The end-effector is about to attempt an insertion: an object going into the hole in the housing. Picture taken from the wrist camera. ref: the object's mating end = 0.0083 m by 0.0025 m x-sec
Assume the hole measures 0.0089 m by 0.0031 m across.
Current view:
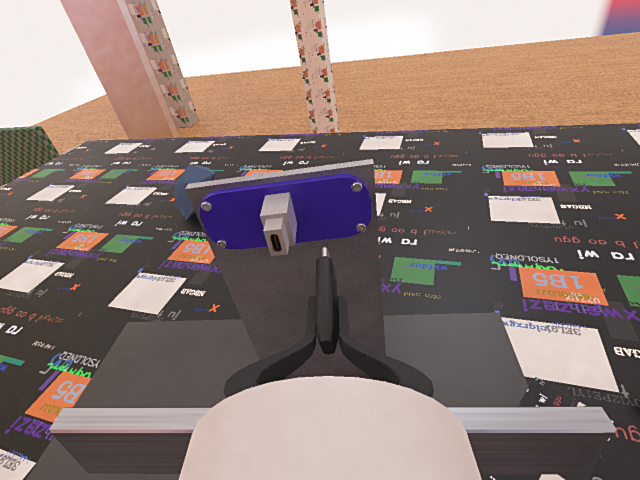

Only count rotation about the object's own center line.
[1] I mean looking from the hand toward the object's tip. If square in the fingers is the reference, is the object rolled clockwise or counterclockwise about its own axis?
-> counterclockwise

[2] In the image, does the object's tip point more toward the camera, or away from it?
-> away

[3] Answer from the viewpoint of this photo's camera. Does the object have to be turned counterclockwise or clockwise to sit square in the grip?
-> clockwise

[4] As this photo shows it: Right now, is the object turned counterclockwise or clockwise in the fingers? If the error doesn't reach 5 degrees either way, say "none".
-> counterclockwise
